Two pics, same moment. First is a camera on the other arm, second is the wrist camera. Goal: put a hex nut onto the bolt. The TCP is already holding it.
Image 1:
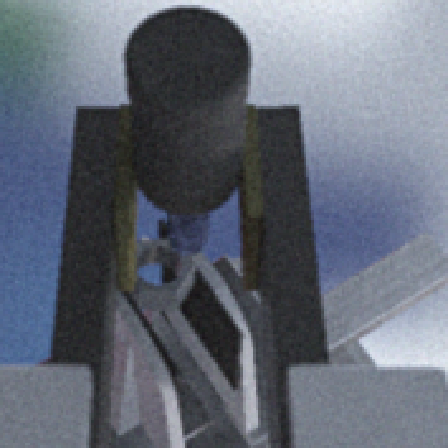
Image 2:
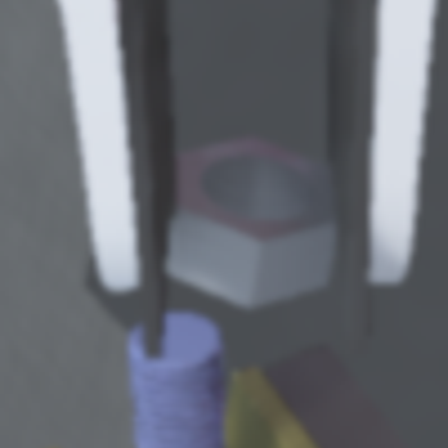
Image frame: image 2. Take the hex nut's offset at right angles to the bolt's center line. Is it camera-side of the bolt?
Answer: No.

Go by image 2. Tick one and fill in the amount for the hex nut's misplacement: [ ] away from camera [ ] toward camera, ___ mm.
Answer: Away from camera, 0.7 mm

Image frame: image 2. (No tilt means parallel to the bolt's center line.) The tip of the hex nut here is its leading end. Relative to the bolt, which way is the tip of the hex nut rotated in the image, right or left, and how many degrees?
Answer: Left, 9.0 degrees

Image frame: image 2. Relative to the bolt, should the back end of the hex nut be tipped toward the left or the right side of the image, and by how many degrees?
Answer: Toward the left side, 9.0 degrees

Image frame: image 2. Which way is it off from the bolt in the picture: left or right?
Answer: Right

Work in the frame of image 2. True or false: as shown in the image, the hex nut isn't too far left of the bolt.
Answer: True

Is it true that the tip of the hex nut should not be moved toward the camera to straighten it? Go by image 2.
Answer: No

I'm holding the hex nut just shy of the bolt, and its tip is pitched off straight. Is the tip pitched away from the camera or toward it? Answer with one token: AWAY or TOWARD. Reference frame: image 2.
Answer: AWAY
